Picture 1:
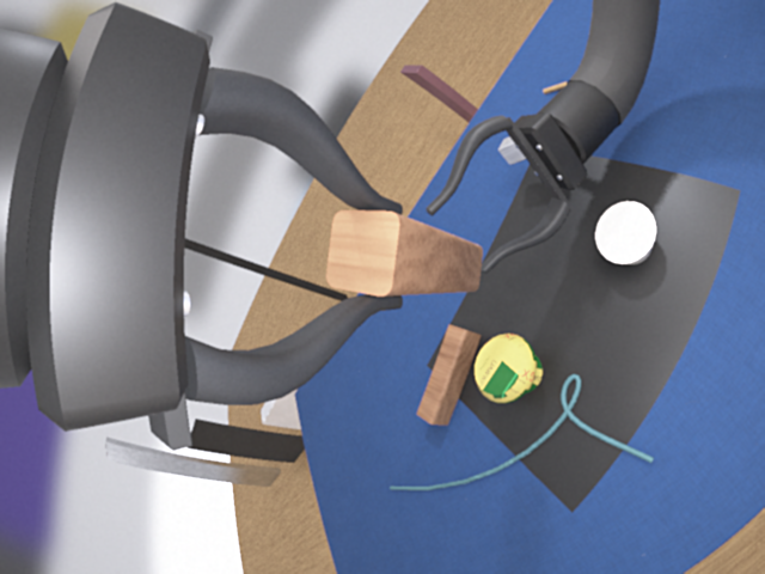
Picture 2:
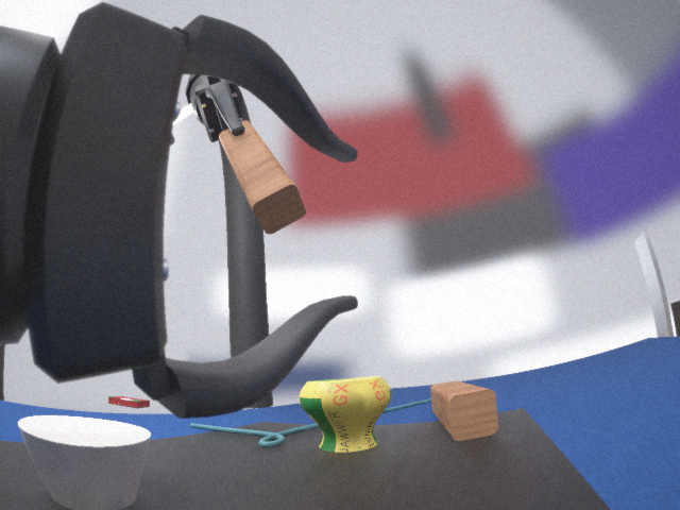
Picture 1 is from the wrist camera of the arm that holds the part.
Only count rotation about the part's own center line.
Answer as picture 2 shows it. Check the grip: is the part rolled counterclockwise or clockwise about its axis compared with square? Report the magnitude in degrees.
Counterclockwise, 8°
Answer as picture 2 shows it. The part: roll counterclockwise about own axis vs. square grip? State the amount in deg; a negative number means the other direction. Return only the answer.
8
